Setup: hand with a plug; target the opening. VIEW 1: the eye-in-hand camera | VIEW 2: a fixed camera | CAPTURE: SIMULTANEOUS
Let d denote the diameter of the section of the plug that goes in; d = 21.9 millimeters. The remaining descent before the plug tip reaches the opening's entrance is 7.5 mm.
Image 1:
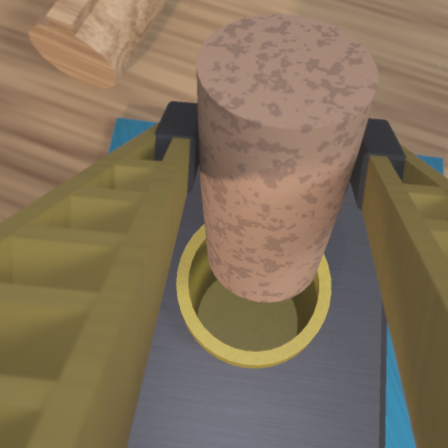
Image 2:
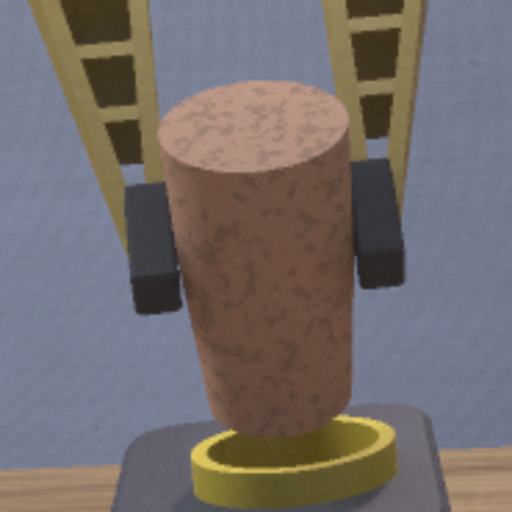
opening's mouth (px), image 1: (253, 281)
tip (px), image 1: (263, 252)
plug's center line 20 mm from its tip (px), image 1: (273, 171)
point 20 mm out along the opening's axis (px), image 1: (258, 251)
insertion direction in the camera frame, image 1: [0.01, 0.49, 0.87]
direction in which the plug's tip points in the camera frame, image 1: [-0.04, 0.77, 0.64]
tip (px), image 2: (280, 395)
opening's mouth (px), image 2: (293, 443)
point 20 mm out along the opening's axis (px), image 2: (278, 295)
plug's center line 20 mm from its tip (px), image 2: (267, 264)
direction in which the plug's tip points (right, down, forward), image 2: [0.02, 0.87, 0.50]
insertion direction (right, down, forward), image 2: [0.07, 0.98, 0.17]
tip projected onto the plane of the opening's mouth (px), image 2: (286, 451)
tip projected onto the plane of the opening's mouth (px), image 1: (261, 263)

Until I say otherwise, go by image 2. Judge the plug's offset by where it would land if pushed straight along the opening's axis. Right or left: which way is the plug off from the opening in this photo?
It's off to the left.

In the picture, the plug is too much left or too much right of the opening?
Too much left

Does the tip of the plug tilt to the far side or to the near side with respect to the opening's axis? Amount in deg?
far side, 21°

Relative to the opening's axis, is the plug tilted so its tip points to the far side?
yes

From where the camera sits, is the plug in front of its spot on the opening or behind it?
in front

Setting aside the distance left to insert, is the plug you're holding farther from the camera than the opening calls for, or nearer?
Nearer

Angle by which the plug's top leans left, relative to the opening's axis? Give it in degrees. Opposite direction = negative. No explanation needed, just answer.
0
